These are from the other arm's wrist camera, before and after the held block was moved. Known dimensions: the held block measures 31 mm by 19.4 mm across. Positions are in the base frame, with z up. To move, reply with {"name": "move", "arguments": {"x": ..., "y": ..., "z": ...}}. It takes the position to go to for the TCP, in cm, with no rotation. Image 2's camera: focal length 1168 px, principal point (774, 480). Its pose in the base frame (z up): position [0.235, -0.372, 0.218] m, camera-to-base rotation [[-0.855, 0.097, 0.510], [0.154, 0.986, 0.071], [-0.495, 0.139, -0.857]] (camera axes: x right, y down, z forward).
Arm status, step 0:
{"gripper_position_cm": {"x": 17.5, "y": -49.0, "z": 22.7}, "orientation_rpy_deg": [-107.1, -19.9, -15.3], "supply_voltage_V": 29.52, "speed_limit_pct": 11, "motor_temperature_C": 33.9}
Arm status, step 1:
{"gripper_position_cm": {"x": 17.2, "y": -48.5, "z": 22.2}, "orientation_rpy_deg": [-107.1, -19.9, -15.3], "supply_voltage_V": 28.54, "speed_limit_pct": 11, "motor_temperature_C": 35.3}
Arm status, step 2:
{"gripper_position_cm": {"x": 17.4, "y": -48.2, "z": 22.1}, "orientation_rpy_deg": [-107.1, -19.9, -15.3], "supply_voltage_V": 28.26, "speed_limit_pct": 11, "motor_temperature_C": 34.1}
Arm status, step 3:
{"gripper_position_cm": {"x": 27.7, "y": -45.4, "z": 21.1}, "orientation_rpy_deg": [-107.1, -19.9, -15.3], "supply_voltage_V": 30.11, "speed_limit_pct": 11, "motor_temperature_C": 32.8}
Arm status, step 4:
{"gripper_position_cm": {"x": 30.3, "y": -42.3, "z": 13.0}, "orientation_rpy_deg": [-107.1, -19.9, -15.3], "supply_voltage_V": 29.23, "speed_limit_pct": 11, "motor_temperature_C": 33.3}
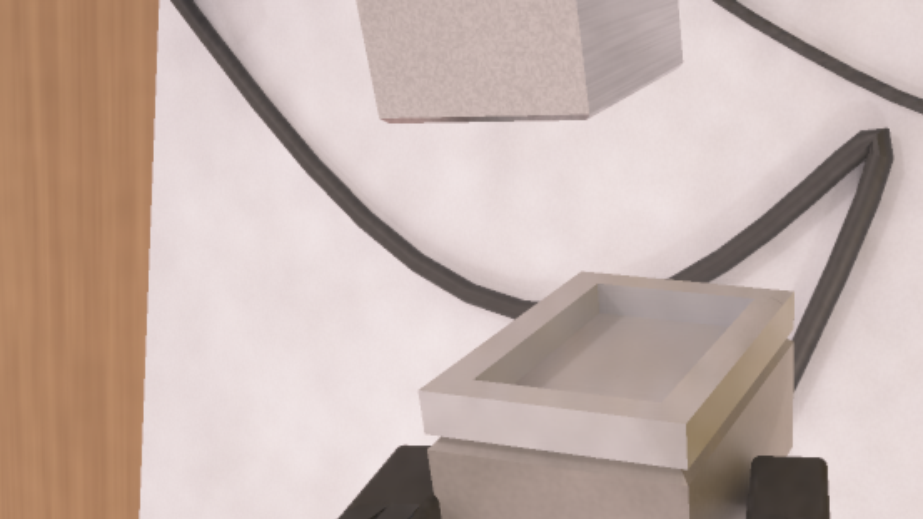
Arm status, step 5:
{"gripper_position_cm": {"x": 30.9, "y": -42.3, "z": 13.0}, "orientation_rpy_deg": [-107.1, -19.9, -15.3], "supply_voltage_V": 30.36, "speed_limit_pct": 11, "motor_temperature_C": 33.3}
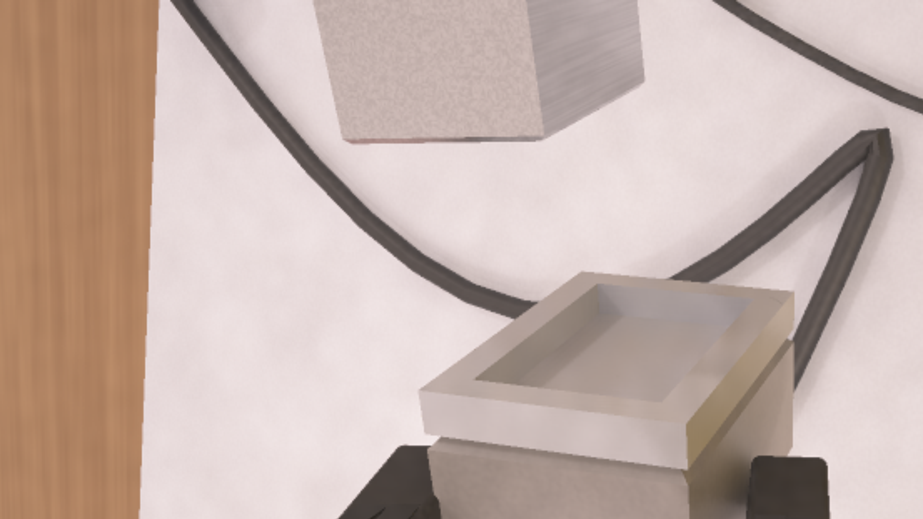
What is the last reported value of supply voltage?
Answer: 30.36 V

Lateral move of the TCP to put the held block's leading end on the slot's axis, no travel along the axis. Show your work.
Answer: Now at {"x": 30.9, "y": -42.3, "z": 13.0}
Move by {"x": -0.6, "y": -0.1, "z": -1.0}
x: 30.9 - 0.6 = 30.3
y: -42.3 - 0.1 = -42.4
z: 13.0 - 1.0 = 12.0
Answer: {"name": "move", "arguments": {"x": 30.3, "y": -42.4, "z": 12.0}}
